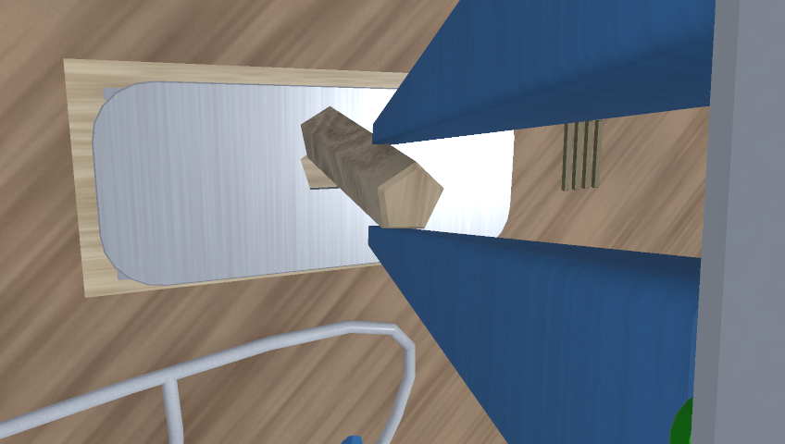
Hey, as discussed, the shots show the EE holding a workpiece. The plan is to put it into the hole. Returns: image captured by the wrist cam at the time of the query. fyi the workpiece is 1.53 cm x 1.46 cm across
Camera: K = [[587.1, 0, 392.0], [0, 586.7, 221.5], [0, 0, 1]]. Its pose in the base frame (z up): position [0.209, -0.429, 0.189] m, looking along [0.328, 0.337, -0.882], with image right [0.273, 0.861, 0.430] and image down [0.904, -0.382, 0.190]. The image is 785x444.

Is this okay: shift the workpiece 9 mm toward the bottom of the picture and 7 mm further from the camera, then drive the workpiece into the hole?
Not yet. Swing the workpiece's tail end 11 degrees toward the top of the picture and 3 degrees nearer to the camera, pivoting on its tip. Roll it 3 degrees anticlockwise, as seen from its tail end. Then make that move, and guide it straight in.
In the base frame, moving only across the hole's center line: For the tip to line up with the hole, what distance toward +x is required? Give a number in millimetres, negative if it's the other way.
11
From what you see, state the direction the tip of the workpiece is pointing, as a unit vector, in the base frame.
[-0.19, 0.06, -0.98]
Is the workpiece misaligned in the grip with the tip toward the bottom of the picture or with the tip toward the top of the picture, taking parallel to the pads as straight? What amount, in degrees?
up, 20 degrees
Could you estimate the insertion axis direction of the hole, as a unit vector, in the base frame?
[0.00, 0.00, -1.00]
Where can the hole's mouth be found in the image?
[325, 167]
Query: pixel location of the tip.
[325, 134]
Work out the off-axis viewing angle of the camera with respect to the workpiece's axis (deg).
24 degrees
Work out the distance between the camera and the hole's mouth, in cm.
17.9 cm
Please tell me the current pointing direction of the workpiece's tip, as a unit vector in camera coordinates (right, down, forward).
[-0.42, -0.38, 0.82]
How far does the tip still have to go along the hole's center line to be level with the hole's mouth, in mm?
13 mm
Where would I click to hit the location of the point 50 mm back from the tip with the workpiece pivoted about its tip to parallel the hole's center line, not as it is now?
[407, 148]
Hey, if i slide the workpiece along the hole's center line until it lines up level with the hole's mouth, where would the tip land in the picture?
[311, 131]
